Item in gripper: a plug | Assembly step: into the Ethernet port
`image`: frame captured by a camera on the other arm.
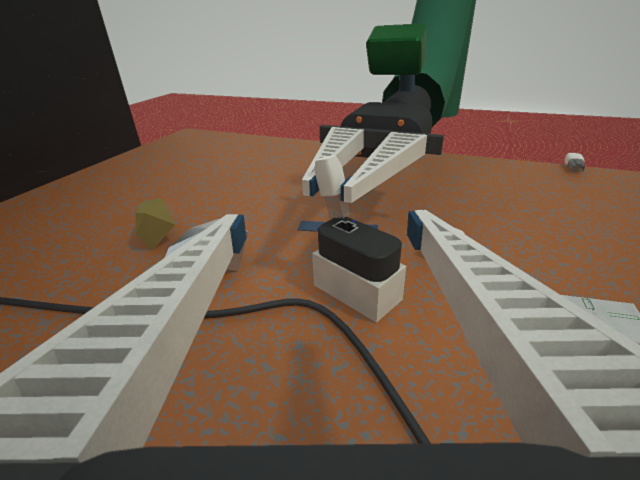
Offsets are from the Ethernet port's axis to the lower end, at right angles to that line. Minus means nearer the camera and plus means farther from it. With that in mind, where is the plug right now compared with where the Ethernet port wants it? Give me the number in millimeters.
+3.1 mm
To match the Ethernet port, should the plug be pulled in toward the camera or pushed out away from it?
Pulled in
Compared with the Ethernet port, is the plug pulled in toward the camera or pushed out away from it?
Pushed out
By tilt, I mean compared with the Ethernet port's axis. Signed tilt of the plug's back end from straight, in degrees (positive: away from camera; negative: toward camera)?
+12°
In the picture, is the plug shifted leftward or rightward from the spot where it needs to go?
It's shifted leftward.
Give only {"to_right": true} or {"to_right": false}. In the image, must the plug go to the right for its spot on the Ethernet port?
{"to_right": true}
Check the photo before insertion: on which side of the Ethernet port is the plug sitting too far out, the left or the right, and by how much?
The left, 3.5 mm
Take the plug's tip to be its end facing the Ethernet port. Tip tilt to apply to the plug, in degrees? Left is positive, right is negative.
+13°
